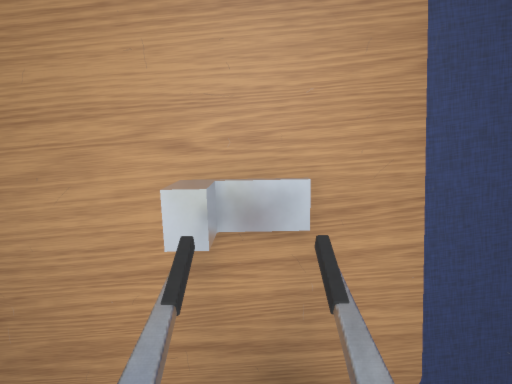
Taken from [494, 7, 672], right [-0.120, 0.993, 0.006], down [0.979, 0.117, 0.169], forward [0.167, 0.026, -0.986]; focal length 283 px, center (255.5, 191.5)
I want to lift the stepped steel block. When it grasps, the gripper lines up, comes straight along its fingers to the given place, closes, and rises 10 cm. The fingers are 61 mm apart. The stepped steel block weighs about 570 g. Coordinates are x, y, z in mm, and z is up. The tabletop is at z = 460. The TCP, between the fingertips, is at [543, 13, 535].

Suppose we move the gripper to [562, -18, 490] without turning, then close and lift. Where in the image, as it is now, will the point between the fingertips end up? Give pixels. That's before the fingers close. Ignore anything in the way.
[205, 240]

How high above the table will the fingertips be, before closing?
30 mm

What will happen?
It's held firmly, and lifts cleanly.

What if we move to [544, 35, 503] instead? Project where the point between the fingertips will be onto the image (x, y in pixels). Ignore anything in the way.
[289, 229]

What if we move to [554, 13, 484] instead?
[252, 231]

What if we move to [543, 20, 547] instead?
[269, 252]

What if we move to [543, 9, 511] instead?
[247, 226]

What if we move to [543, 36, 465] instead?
[285, 213]

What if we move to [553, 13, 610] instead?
[250, 381]

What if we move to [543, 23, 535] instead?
[274, 243]

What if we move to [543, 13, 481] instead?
[254, 214]
